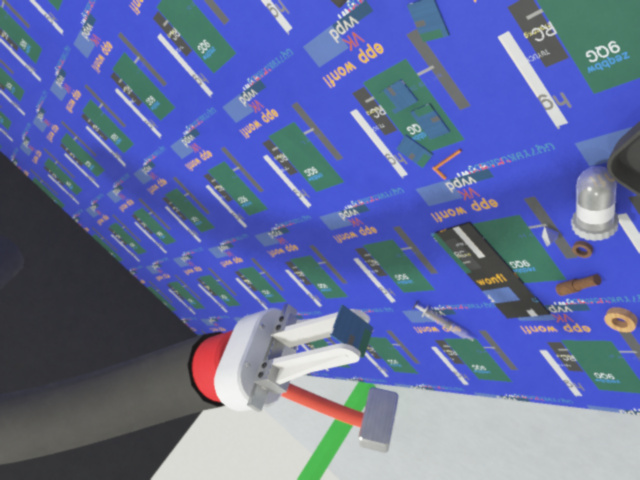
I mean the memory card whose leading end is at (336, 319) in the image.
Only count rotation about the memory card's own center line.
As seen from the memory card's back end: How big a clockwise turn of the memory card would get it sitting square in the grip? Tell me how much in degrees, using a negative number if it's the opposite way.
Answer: 4.3
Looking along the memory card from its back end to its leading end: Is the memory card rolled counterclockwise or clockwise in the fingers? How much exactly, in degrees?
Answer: Counterclockwise, 4.3°
